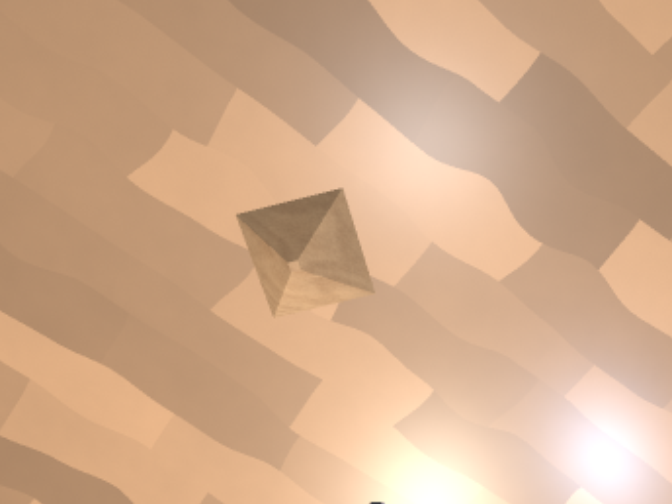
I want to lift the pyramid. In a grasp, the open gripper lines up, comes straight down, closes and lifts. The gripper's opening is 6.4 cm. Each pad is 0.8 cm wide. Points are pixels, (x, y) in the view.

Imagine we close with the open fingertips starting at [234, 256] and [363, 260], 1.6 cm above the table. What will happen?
It slips out of the fingers as they lift.
